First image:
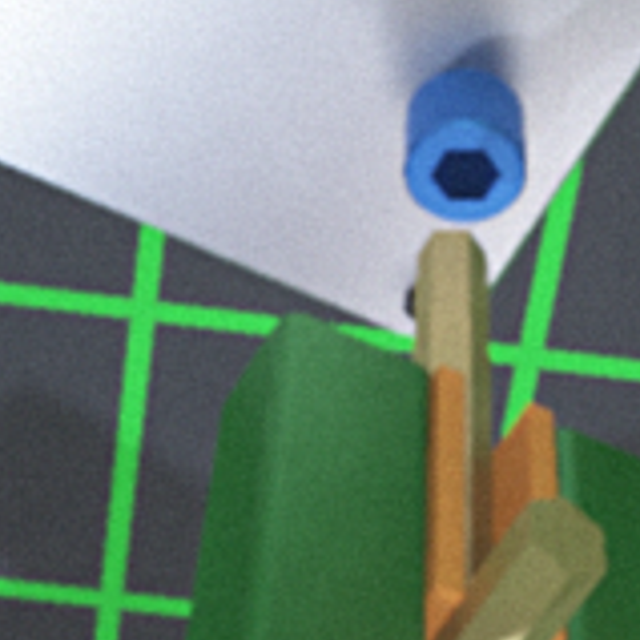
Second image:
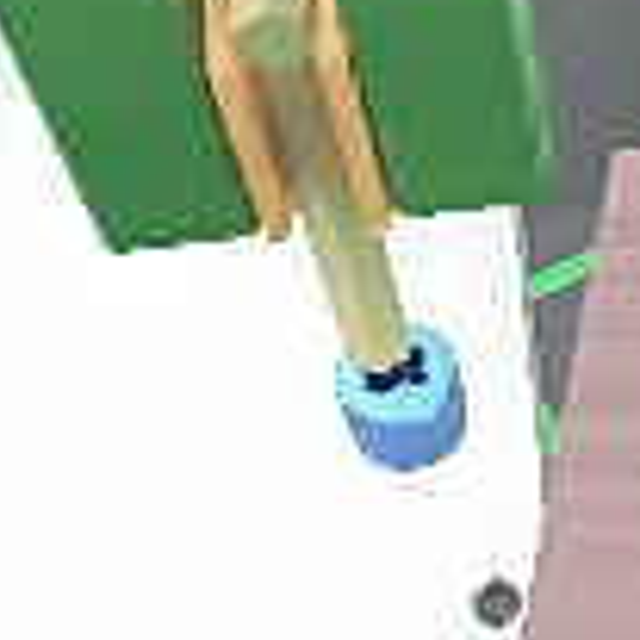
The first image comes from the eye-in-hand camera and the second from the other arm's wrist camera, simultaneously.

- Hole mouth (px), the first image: [465, 175]
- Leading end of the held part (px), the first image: [452, 251]
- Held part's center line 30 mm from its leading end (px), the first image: [450, 532]
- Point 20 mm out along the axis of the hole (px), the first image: [466, 332]
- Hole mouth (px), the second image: [394, 370]
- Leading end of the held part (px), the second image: [380, 345]
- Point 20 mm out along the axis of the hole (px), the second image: [353, 239]
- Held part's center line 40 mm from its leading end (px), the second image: [281, 37]
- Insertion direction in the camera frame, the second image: [0.02, 0.45, 0.89]
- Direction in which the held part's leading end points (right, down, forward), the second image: [0.02, 0.45, 0.89]
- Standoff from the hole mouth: 7.8 mm
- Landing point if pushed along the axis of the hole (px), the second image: [395, 393]
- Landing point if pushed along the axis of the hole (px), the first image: [452, 194]

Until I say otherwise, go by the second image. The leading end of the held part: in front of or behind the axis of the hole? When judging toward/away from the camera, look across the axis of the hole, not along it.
In front

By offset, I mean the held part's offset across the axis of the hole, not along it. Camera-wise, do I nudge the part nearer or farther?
farther

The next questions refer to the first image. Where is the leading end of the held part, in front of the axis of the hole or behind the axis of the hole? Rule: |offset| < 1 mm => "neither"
Behind
